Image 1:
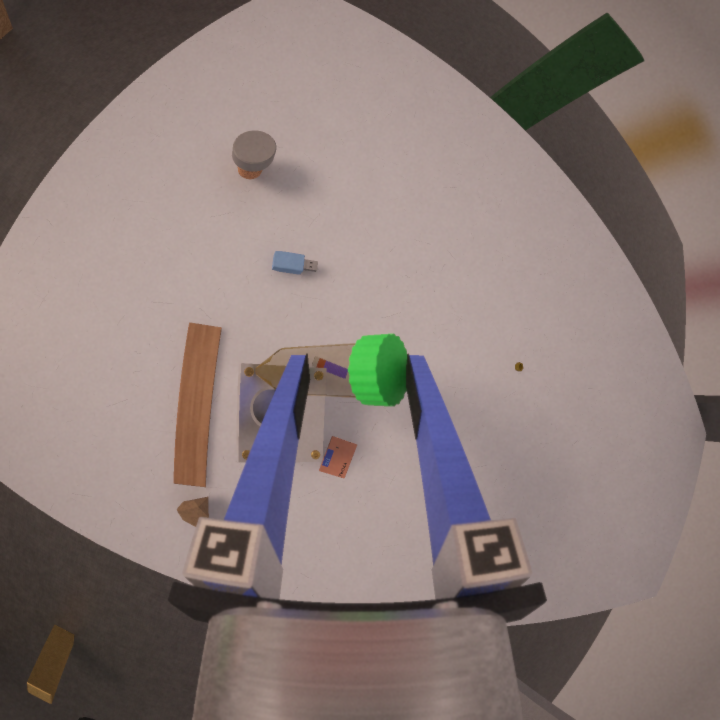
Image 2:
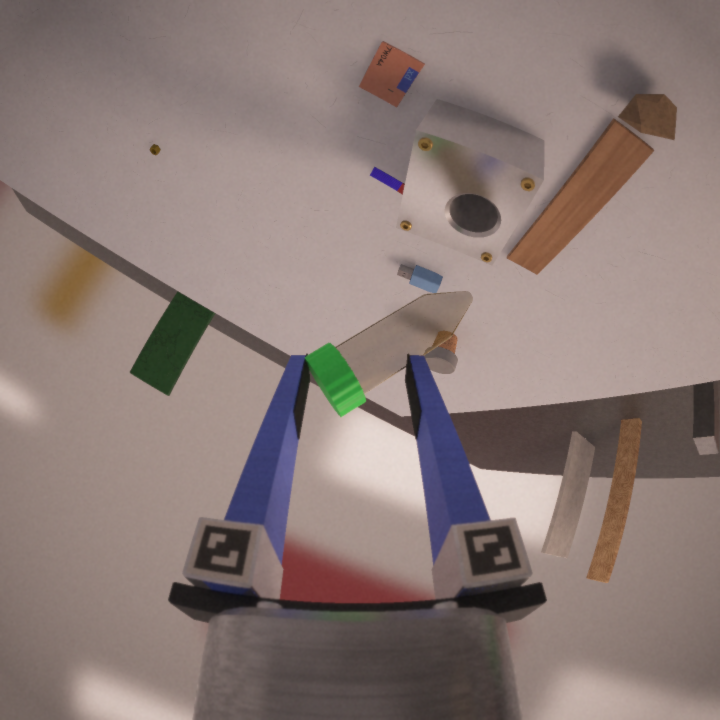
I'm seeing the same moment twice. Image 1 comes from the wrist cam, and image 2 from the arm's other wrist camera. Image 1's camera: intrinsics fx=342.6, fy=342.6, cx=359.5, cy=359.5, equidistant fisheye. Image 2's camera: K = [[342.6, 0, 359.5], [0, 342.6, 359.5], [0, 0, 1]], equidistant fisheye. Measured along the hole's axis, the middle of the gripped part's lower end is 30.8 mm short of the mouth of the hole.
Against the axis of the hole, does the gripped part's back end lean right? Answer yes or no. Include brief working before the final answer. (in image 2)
Tip at [468, 296]
50 mm back along its center line: [390, 345]
If it were straight, that would be at [442, 383]
The difference has a component of 62.0 px left
At about 2.21 px/mm, that's 62.0 / 2.21 = 28.1 mm
Its back end leans asin(28.1 / 50) = 34° that way, so its tip points right
Final answer: no

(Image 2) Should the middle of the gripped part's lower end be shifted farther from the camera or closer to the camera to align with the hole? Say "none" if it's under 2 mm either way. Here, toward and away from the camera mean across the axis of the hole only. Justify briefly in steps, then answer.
Tip at [468, 296], hole at [472, 216]
Gap along the axis ≈ 30.8 mm
Pushed straight in, it lands at [480, 254]
Its miss has a component of 34.4 px farther from the camera
Scale that way ≈ 1.32 px/mm
Offset = 34.4 / 1.32 = 26.1 mm
Final answer: closer
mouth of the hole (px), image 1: [271, 408]
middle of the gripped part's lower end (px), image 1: [259, 371]
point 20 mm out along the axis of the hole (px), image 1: [276, 411]
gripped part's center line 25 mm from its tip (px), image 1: [289, 370]
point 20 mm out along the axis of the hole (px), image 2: [465, 242]
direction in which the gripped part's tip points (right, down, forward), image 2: [0.83, -0.52, 0.20]
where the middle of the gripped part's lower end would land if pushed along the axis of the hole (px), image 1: [254, 370]
